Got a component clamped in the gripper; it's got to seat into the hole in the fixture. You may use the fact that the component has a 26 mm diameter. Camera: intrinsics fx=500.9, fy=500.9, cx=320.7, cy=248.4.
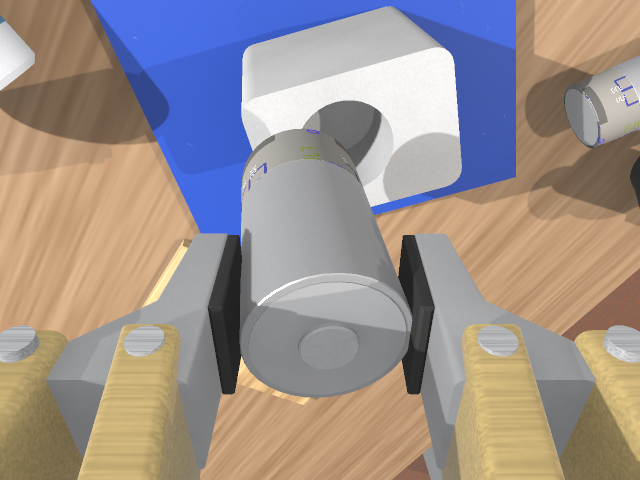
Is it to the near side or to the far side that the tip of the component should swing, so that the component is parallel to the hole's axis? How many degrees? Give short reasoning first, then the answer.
If it were straight, the component would be seen about 29° from end-on
It's seen about 29° from end-on
Its back end leans 29 - 29 = 0°
Final answer: 0°
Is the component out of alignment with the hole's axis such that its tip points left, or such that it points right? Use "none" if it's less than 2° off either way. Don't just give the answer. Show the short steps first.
Tip at (299, 182)
50 mm back along its center line: (328, 343)
If it were straight, that would be at (328, 343)
The difference has a component of 0.0 px right
At about 6.74 px/mm, that's 0.0 / 6.74 = 0.0 mm
Its back end leans asin(0.0 / 50) = 0° that way
Final answer: none
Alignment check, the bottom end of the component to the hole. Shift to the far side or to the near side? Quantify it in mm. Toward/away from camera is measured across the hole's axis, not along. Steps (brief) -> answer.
Tip at (299, 182), hole at (345, 148)
Gap along the axis ≈ 25.6 mm
Pushed straight in, it lands at (291, 136)
Its miss has a component of 26.5 px to the near side
Scale that way ≈ 3.39 px/mm
Offset = 26.5 / 3.39 = 7.8 mm
Final answer: Far side, 7.8 mm
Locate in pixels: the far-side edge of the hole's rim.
(355, 189)
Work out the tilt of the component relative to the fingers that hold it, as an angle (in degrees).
7°
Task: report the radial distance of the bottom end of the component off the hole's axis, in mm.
15.4 mm
